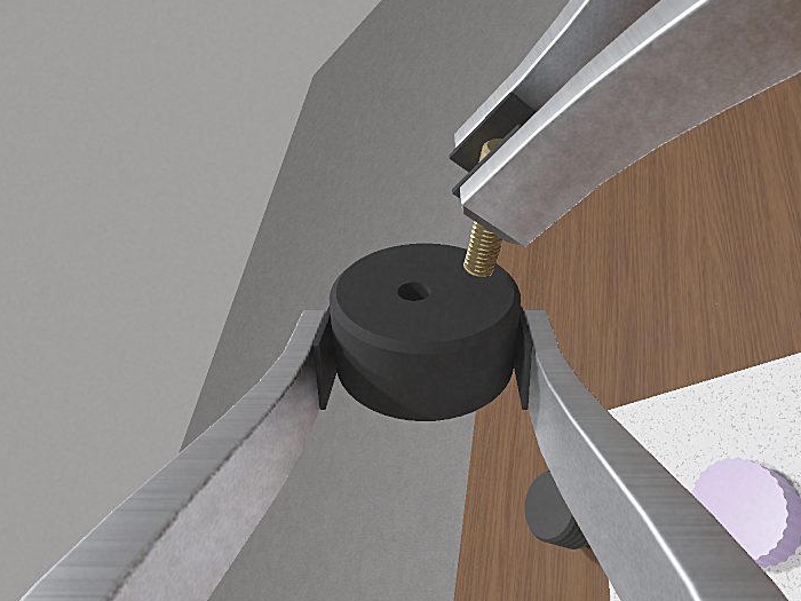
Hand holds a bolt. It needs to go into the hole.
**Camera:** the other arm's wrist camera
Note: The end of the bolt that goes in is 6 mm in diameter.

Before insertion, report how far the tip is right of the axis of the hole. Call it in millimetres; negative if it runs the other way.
12.1
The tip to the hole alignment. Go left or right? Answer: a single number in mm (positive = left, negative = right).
12.1
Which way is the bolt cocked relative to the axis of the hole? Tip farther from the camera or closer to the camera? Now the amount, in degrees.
5 degrees farther
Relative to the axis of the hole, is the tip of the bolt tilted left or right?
left
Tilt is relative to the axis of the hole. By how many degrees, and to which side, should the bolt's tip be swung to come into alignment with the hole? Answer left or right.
10 degrees, right
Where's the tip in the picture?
(478, 268)
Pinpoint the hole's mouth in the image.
(414, 291)
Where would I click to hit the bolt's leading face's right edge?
(493, 270)
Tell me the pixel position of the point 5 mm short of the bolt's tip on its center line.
(484, 246)
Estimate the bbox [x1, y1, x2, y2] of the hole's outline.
[397, 282, 430, 300]
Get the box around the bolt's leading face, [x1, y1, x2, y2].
[463, 258, 493, 277]
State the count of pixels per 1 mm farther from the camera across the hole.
2.9
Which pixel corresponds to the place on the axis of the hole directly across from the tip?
(413, 268)
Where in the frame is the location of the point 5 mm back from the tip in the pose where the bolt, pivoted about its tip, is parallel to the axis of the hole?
(479, 245)
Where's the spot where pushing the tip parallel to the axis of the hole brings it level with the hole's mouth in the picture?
(477, 291)
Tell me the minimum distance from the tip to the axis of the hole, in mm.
12.1
